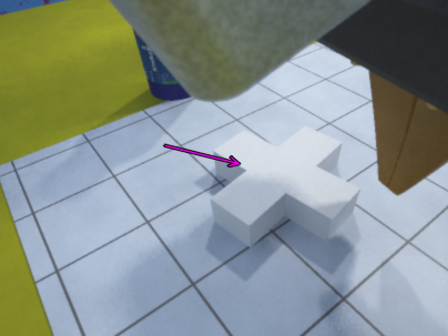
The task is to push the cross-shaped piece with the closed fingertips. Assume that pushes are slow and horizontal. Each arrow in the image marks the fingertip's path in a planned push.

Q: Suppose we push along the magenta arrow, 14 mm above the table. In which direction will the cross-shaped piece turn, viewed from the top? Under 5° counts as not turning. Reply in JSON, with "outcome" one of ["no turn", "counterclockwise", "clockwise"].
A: {"outcome": "no turn"}
